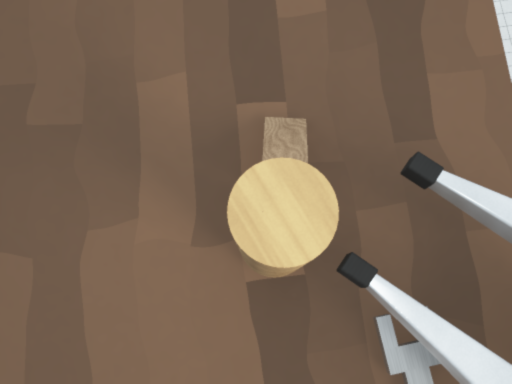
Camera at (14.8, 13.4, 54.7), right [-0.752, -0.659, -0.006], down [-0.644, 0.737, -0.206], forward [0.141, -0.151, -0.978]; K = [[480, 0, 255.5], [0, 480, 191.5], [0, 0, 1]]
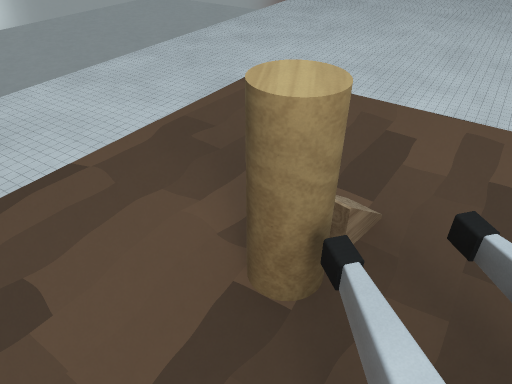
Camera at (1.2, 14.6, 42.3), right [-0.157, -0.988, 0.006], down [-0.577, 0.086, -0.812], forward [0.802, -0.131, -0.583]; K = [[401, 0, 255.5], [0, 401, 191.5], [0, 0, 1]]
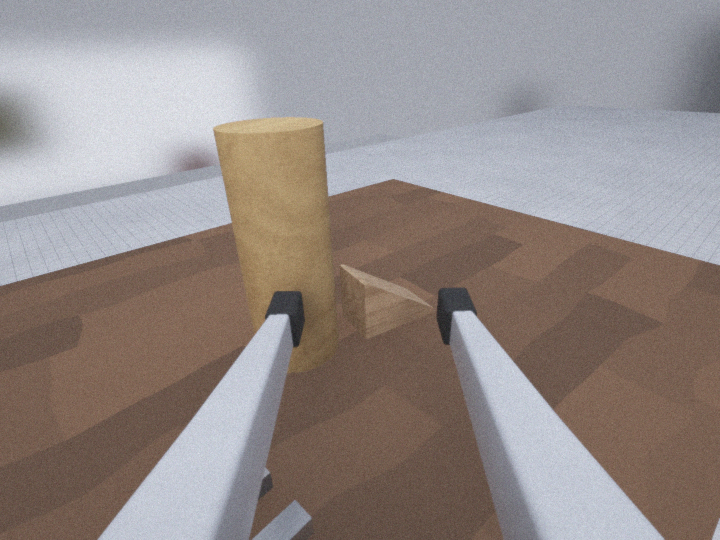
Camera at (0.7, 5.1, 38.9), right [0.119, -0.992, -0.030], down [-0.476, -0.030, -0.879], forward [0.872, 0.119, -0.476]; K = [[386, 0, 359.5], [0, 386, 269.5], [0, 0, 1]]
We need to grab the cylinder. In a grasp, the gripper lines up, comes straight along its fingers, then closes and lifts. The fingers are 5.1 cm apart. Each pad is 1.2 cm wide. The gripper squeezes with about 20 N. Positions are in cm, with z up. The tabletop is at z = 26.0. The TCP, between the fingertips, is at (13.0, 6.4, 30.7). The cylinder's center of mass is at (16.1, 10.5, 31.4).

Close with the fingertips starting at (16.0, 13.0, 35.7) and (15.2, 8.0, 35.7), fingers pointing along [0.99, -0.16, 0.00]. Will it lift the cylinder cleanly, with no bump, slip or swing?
Yes.
